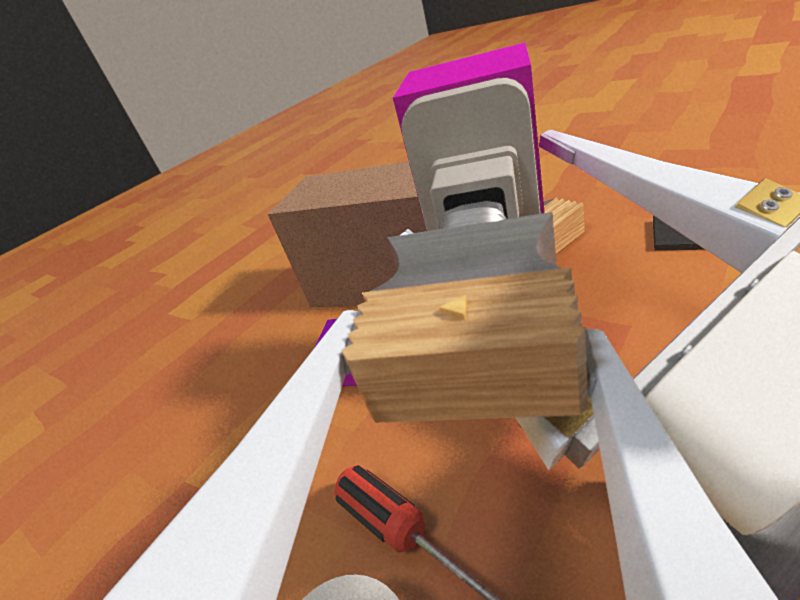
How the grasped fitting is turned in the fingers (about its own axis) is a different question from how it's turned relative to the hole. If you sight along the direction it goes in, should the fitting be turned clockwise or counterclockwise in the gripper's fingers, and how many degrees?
Clockwise, 13 degrees
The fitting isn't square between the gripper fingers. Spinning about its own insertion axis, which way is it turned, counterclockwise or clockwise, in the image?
counterclockwise
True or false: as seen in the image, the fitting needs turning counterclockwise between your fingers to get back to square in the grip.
False
